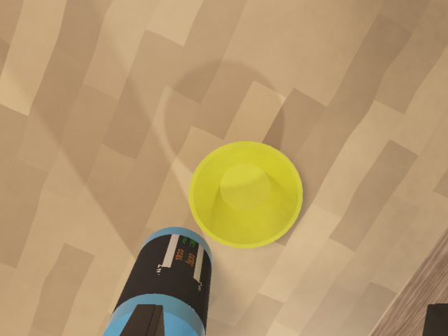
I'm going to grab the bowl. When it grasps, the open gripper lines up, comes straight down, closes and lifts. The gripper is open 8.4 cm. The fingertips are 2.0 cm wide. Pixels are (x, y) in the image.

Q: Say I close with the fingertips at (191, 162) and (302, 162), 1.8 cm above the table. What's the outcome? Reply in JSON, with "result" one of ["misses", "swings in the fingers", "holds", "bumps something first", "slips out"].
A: {"result": "holds"}
